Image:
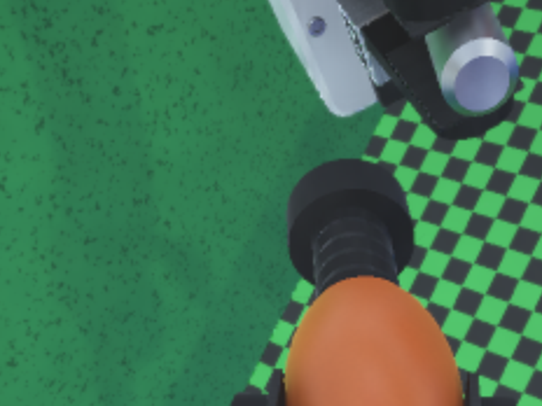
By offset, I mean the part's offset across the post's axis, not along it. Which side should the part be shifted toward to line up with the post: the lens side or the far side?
the lens side
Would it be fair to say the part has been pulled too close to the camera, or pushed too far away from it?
pushed
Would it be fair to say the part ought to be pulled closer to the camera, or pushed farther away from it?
pulled
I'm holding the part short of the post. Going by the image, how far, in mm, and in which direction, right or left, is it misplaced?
29.4 mm, left
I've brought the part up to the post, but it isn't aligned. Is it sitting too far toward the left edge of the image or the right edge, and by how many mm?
The left edge, 29.4 mm
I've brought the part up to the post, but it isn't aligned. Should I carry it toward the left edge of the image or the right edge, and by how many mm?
The right edge, 29.4 mm
